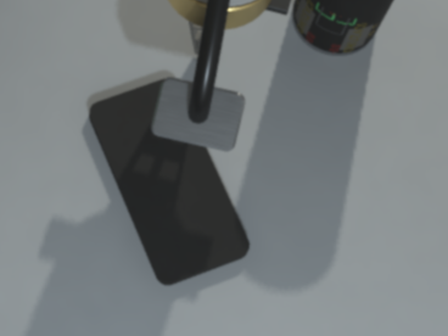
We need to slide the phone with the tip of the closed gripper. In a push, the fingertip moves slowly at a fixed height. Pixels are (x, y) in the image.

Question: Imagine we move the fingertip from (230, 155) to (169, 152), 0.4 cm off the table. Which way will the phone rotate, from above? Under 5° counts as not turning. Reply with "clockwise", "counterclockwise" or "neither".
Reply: counterclockwise
